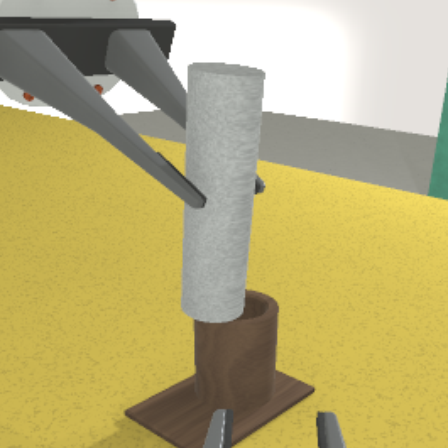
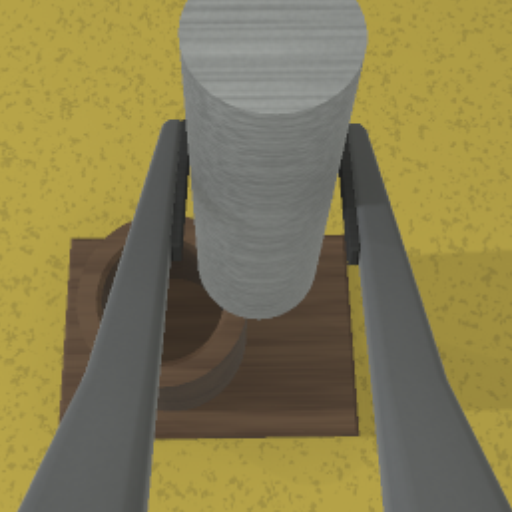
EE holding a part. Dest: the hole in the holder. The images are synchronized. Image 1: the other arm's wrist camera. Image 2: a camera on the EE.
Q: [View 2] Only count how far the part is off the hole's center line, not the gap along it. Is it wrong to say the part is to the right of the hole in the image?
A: No
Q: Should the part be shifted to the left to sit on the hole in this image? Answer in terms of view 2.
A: Yes
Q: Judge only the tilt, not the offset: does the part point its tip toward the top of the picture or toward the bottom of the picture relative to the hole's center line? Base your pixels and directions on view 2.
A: down
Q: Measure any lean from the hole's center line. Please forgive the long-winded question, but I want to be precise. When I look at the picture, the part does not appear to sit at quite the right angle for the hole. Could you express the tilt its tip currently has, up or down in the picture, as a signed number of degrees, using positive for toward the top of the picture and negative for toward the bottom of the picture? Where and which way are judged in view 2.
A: -5.1°
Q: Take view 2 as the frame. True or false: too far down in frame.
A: False
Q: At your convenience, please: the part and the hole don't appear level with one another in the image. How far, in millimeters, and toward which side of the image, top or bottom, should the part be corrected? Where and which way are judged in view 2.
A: Toward the bottom, 6.0 mm
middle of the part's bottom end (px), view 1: (212, 307)
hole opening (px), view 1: (236, 305)
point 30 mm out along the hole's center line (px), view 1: (236, 240)
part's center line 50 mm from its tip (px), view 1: (219, 186)
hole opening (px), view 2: (162, 296)
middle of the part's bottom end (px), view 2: (257, 260)
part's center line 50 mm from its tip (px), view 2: (264, 158)
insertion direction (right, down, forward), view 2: [0.00, 0.46, 0.89]
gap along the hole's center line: 8.0 mm
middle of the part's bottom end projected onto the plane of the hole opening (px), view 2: (256, 269)
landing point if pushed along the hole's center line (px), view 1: (212, 324)
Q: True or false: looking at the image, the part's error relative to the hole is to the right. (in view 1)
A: False
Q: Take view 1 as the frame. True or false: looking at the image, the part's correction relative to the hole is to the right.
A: True
